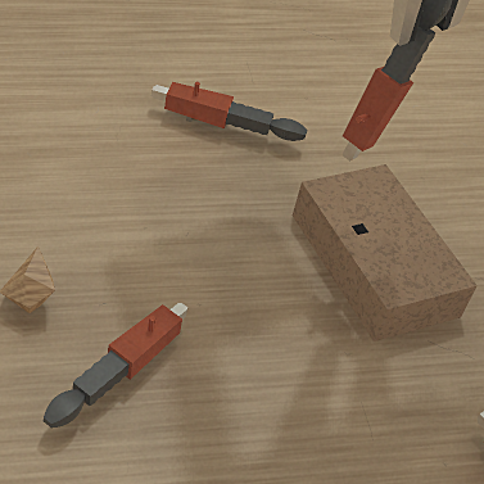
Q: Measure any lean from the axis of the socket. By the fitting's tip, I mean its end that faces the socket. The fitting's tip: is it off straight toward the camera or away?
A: Toward, by 12.6°.
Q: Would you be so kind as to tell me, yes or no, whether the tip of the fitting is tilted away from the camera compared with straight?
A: No
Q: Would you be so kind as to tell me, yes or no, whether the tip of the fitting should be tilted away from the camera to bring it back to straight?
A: Yes
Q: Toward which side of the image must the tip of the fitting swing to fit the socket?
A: Right
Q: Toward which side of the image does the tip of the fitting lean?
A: Left
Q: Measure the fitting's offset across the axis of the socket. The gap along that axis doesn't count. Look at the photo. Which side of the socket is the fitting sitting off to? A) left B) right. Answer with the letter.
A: A
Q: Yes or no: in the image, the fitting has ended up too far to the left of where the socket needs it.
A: Yes
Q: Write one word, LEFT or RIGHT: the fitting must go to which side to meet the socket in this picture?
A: RIGHT
